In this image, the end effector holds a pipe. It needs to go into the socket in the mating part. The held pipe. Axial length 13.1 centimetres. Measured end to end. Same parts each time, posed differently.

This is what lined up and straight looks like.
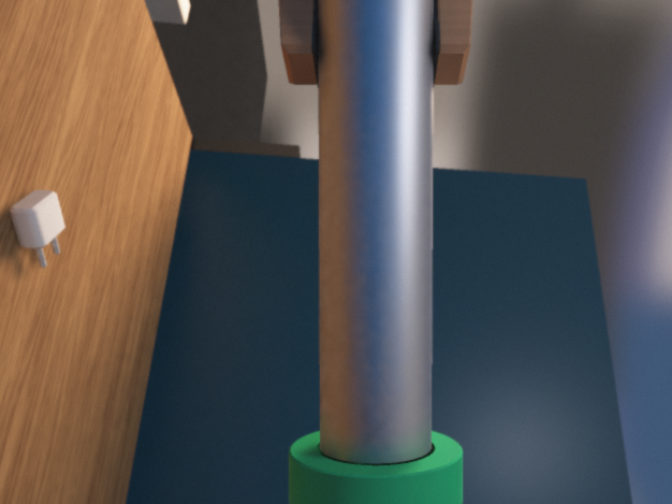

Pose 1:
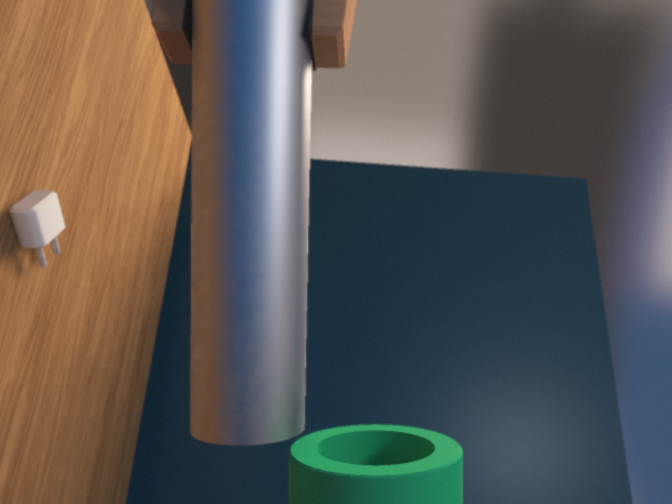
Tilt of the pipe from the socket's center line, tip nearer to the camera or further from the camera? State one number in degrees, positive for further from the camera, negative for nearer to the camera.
1
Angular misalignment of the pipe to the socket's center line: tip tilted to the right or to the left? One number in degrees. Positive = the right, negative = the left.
-1
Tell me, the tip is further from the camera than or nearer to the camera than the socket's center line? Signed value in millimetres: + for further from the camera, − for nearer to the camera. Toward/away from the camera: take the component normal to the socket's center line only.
4.3
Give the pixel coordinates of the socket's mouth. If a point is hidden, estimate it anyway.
[375, 446]
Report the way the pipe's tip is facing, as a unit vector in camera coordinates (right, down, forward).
[-0.03, 1.00, 0.06]

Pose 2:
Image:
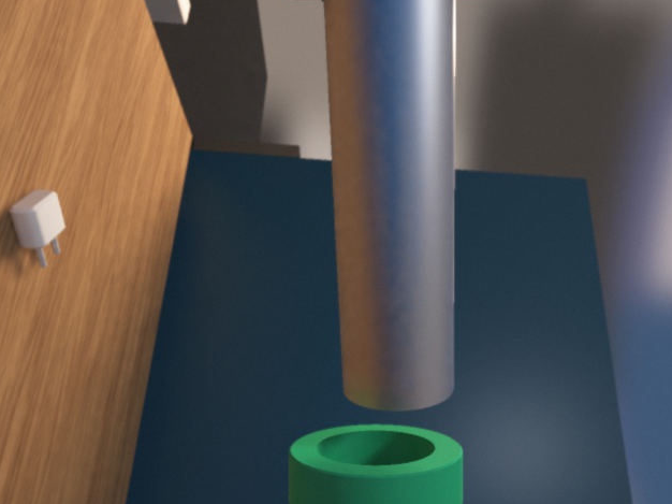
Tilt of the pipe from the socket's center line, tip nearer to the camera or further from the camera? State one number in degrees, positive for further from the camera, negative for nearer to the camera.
12
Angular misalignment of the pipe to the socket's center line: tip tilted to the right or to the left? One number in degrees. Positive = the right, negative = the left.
2
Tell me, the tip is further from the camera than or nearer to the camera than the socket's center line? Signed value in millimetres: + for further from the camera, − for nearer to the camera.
2.4
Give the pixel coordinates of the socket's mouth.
[375, 446]
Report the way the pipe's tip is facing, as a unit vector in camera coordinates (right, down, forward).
[0.03, 0.97, 0.25]

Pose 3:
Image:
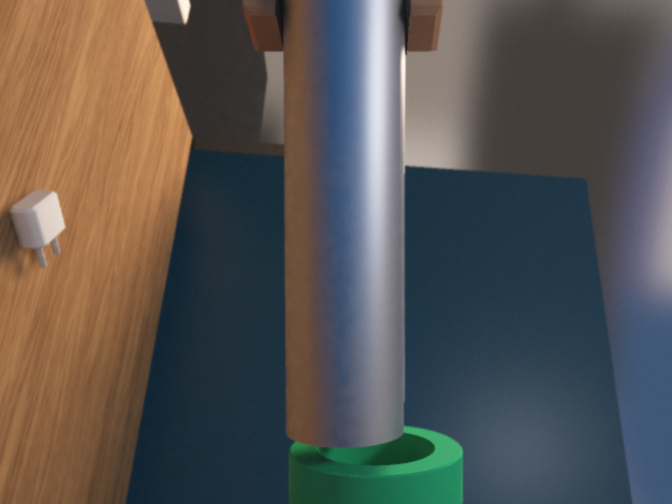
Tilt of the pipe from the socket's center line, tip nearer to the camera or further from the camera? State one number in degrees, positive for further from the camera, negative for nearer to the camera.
0
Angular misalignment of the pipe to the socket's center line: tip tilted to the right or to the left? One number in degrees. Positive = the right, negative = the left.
0
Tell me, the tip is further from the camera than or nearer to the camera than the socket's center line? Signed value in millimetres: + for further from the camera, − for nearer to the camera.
-5.5
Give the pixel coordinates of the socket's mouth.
[375, 446]
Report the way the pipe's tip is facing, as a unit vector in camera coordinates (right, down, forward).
[0.00, 1.00, 0.04]

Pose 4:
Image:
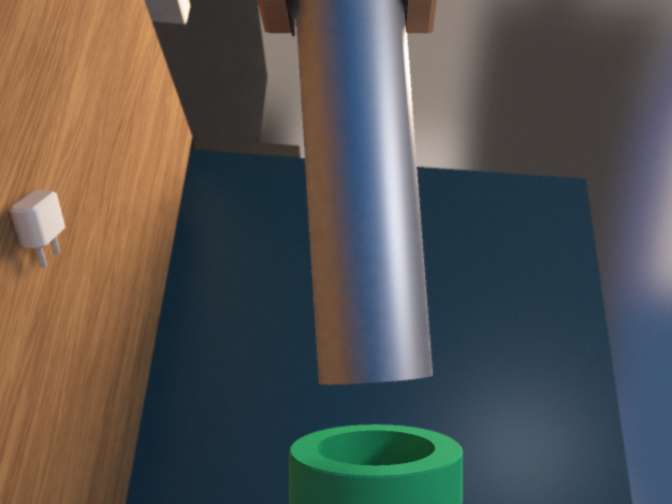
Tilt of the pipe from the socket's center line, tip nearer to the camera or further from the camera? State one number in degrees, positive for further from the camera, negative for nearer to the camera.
-7
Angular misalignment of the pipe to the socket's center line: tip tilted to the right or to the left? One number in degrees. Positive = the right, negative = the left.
4
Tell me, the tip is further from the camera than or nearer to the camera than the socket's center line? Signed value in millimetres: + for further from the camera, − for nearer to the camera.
-2.3
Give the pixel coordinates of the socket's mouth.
[375, 446]
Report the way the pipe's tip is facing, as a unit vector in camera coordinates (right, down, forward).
[0.07, 0.99, -0.07]
